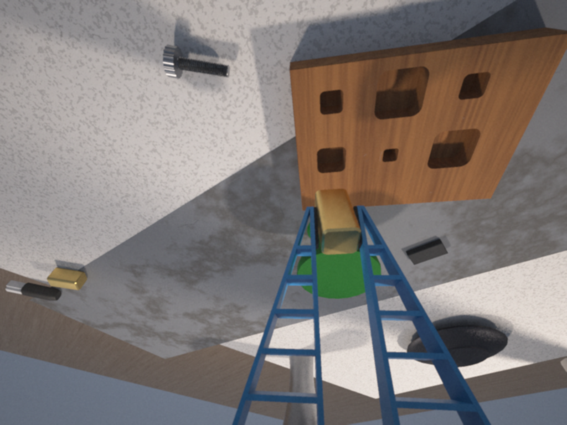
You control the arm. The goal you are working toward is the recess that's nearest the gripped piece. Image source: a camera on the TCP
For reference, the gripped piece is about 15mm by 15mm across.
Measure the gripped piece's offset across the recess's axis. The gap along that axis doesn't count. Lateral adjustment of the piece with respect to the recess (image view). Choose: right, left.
Right
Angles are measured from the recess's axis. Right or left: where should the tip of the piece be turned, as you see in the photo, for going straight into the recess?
right
